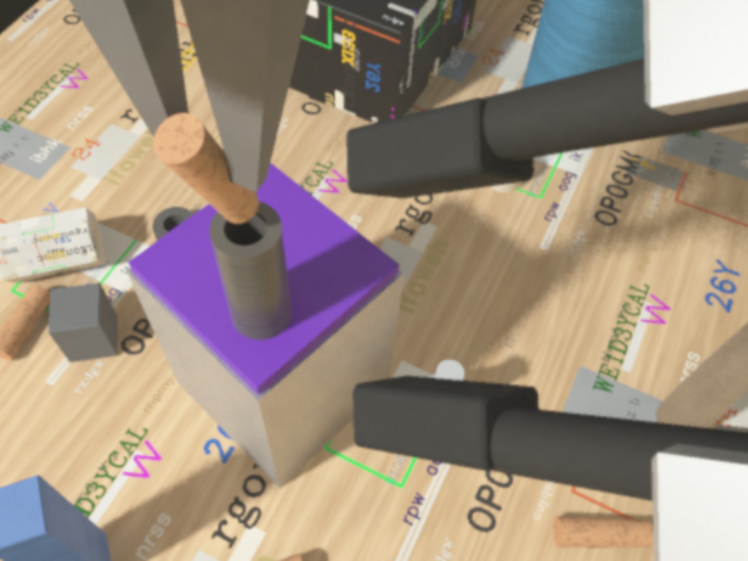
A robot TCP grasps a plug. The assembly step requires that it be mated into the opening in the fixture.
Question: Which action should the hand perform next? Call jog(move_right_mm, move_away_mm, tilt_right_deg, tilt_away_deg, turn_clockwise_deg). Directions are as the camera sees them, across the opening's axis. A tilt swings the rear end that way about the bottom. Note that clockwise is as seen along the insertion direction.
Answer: jog(0.3, -1.7, 17, 12, 0)
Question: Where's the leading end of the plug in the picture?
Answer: x=240, y=204
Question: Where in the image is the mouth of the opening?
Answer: x=245, y=227
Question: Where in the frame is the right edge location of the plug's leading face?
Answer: x=258, y=198
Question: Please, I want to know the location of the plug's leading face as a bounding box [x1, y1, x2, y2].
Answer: [222, 186, 258, 223]
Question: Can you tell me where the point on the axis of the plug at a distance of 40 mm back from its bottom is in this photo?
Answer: x=182, y=142
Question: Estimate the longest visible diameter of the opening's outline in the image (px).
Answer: 44 px
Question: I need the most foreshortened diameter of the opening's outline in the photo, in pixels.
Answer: 35 px
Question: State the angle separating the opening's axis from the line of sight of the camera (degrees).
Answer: 38 degrees
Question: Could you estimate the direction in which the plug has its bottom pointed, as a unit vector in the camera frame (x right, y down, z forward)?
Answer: [0.25, 0.27, 0.93]
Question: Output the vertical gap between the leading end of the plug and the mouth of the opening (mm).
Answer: 10 mm
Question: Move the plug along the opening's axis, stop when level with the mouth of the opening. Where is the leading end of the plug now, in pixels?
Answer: x=243, y=223
